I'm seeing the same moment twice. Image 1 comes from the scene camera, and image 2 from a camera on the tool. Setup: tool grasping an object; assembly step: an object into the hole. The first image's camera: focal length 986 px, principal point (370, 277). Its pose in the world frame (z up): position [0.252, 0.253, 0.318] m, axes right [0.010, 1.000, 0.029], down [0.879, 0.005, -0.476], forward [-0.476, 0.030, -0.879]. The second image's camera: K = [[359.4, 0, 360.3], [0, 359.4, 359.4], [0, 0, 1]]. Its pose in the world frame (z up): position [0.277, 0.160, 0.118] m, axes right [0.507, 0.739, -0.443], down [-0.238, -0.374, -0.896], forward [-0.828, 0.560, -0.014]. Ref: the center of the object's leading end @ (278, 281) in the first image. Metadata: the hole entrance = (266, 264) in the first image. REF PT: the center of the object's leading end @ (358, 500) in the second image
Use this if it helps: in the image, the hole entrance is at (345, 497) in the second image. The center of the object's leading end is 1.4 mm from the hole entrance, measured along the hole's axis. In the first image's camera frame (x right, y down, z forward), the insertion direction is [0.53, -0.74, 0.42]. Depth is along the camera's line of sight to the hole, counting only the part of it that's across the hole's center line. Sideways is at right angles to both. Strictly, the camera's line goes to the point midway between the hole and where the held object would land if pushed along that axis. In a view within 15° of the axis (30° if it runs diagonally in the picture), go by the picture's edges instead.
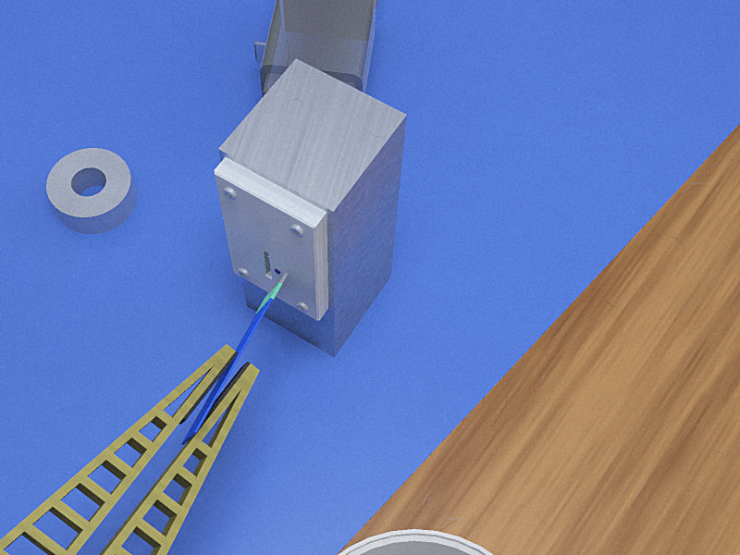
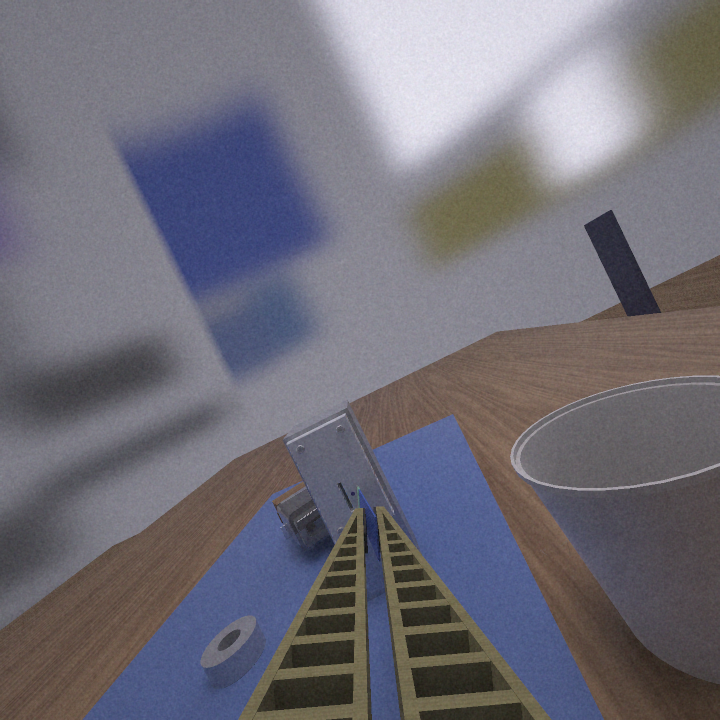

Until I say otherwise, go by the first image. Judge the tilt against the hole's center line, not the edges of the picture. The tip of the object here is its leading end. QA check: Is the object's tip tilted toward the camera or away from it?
The tip is tilted 7.6° away from the camera.
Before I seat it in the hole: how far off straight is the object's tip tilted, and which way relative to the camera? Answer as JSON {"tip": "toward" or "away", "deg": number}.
{"tip": "away", "deg": 7.6}
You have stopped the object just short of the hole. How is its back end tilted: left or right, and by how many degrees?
Right, 6.4°
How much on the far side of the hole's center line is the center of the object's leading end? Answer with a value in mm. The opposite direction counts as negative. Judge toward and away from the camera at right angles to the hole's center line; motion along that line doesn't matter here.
+2
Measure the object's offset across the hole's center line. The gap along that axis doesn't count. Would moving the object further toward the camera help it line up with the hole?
Yes
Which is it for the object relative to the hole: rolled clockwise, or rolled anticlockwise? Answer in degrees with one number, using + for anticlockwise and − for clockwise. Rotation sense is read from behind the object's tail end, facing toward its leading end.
-21.9
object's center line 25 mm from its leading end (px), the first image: (241, 347)
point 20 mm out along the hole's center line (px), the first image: (228, 314)
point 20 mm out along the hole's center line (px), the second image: (345, 514)
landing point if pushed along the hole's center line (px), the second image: (357, 499)
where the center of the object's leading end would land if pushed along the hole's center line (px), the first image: (281, 278)
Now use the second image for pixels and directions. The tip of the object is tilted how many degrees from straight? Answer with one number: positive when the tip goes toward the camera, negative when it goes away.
-8.1°
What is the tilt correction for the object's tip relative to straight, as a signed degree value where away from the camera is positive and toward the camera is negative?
-8.1°
